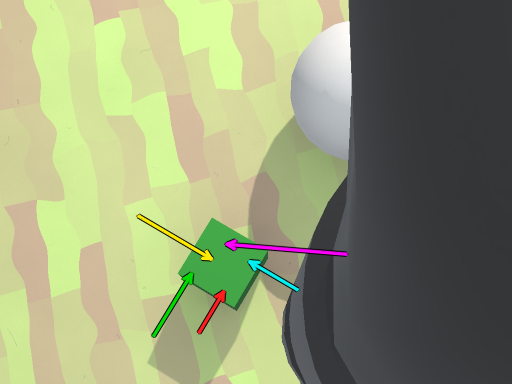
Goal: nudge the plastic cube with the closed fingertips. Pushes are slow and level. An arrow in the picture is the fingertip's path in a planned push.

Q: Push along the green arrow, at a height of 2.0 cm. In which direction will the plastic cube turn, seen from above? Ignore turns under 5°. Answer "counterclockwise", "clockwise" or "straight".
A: clockwise
